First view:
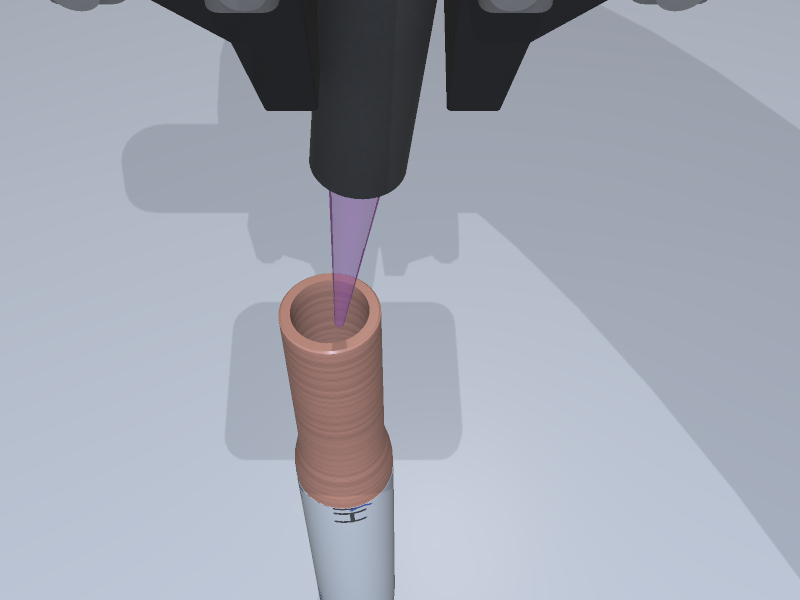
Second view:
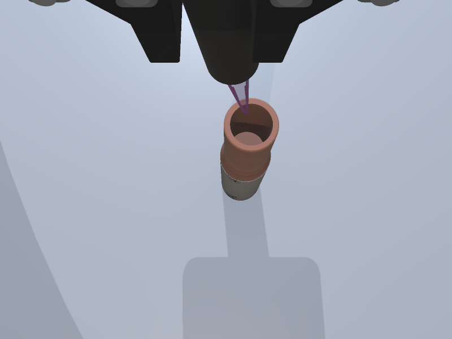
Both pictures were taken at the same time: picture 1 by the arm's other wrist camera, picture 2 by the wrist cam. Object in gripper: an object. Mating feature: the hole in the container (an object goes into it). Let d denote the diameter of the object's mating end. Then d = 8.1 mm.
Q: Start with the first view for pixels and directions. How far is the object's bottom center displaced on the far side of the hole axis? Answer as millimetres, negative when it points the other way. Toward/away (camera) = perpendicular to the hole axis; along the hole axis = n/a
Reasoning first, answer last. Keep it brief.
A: The first view: bottom at [339, 323], hole at [329, 310]
The second view: bottom at [245, 112], hole at [251, 124]
Let g be the gap along the axis, d the offset away from the first view's camera, and s the offset to the right in the first view
s ≈ 1.4 mm
In the first view it looks -2.2 mm out along the axis: 0.62 g + 0.79 d - 0.01 s = -2.2
In the second view it looks 3.4 mm out along the axis: 0.26 g - 0.92 d - 0.3 s = 3.4
Solving: g = 1.3 mm, d = -3.8 mm
Final answer: -3.8
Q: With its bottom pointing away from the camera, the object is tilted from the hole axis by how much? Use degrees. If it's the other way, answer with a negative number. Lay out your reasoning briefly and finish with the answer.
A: If it were straight, the object would be seen about 37° from end-on
It's seen about 34° from end-on
Its top leans 37 - 34 = 3° toward the camera, so its bottom points away from the camera
Final answer: 3
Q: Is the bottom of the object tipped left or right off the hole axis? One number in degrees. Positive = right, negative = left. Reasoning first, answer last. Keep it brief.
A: Bottom at [339, 323]
50 mm back along its center line: [365, 102]
If it were straight, that would be at [318, 84]
The difference has a component of 44.2 px right
At about 7.94 px/mm, that's 44.2 / 7.94 = 5.6 mm
Its top leans asin(5.6 / 50) = 6° that way, so its bottom points left
Final answer: -6
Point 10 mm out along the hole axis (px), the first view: [326, 273]
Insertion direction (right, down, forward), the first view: [0.00, 0.62, 0.78]
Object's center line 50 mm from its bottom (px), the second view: [227, 39]
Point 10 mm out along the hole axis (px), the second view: [253, 116]
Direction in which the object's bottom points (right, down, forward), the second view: [0.12, 0.22, 0.97]
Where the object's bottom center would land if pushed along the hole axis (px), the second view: [245, 113]
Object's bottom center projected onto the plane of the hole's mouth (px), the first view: [339, 327]
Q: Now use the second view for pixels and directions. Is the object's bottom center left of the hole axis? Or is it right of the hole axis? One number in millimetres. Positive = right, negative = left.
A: -2.5
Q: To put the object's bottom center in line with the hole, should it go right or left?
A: Right
